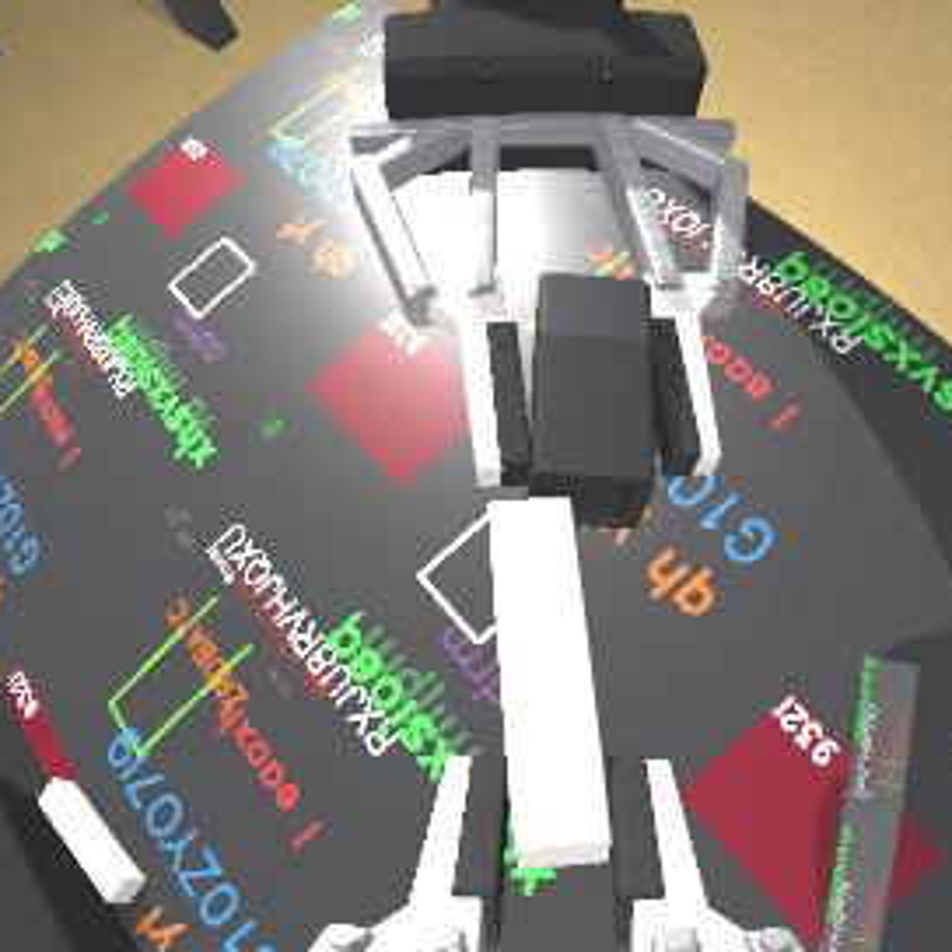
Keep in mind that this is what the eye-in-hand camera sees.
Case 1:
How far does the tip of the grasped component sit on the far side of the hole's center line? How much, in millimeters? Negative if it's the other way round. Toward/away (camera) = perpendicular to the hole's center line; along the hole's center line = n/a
-2.8

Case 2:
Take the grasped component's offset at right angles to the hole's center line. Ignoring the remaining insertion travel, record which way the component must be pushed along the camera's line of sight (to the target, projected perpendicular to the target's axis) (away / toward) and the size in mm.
Away, 2.8 mm

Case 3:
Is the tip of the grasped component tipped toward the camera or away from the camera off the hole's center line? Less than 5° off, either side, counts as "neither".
Away

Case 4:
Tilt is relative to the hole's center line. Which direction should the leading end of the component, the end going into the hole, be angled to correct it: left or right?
right

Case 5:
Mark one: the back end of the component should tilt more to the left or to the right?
left

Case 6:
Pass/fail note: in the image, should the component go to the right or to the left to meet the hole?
To the right

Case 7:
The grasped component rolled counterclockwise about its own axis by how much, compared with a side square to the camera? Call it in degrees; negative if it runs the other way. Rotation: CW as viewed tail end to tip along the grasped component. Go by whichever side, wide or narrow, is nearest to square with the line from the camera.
-1.5

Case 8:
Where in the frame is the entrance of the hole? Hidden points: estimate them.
[588, 502]

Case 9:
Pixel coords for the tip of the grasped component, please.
[530, 522]

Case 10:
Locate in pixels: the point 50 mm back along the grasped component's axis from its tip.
[551, 732]

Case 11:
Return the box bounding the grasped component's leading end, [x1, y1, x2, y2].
[487, 496, 570, 547]

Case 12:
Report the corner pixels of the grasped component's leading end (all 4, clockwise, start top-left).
[487, 503], [570, 496], [569, 540], [493, 547]

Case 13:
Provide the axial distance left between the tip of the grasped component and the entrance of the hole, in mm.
6.7 mm

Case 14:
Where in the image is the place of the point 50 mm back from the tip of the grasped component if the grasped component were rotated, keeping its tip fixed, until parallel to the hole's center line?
[523, 744]
